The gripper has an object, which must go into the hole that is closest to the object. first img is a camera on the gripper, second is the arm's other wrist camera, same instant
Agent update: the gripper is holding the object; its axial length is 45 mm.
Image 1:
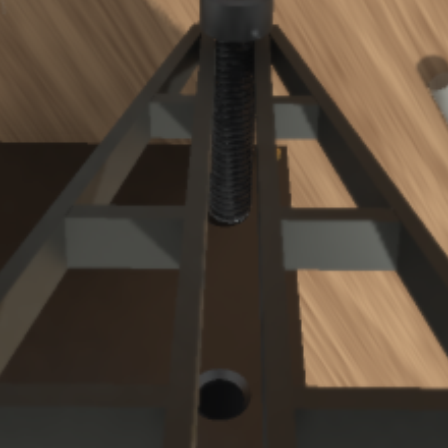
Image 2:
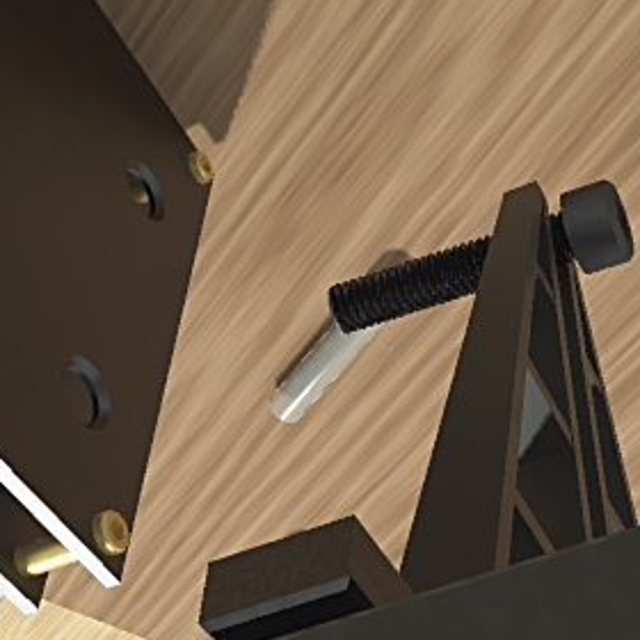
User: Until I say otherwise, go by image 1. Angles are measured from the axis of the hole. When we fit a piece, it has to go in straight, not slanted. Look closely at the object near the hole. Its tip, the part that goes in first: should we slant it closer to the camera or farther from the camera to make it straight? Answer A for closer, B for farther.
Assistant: A
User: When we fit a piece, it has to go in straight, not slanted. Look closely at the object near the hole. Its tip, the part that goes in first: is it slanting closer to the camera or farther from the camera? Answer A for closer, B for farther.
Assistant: B
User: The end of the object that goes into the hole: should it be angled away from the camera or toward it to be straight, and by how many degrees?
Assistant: Toward the camera, 2°
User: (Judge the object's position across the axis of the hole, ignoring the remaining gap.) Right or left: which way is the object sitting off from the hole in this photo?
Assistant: right
